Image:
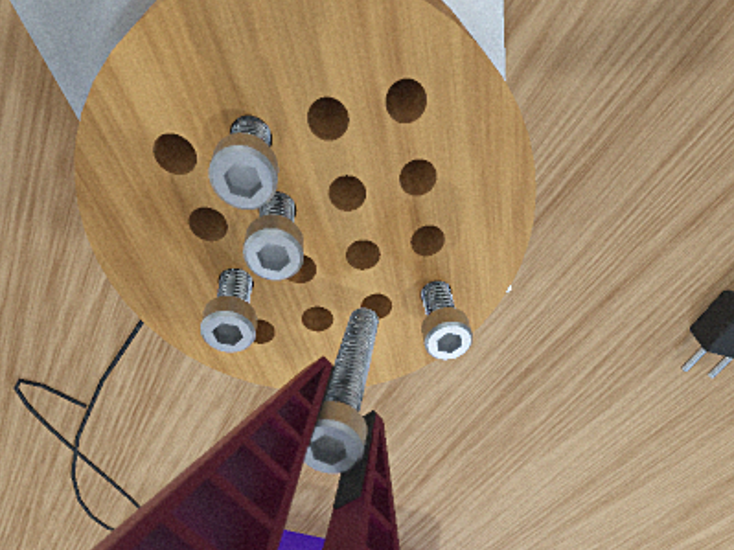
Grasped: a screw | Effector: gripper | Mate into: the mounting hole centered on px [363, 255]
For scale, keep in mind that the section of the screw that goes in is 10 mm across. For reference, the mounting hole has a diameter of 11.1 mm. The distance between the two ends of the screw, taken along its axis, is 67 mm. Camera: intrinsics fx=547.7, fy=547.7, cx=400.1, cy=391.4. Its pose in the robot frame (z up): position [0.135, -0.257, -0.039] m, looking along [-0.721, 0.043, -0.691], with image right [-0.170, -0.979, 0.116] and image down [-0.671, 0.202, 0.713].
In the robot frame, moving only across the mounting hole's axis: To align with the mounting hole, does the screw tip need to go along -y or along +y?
-y
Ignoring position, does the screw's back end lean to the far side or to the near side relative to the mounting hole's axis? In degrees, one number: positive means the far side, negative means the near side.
-14
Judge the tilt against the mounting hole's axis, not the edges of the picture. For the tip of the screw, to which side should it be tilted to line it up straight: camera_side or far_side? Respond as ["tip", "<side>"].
["tip", "camera_side"]
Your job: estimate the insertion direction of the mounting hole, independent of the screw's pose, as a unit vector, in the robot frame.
[0.00, 0.00, -1.00]
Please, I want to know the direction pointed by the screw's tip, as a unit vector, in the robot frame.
[-0.25, -0.13, -0.96]
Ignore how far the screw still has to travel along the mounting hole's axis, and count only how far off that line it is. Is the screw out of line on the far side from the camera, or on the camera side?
On the far side from the camera, 17.3 mm.
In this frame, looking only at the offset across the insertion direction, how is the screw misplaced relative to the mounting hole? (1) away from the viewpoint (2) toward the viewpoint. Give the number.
1
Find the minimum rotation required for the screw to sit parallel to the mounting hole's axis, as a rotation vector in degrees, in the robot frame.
[8, -15, 0]
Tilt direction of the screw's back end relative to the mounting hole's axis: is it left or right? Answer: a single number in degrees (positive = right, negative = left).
-9
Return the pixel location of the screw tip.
[364, 320]
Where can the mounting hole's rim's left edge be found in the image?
[346, 257]
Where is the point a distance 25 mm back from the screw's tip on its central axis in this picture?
[353, 358]
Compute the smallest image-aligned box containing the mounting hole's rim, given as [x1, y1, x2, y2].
[345, 239, 380, 269]
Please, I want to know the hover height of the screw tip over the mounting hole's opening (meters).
0.0115
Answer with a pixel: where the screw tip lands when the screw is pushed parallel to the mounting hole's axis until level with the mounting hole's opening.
[361, 299]
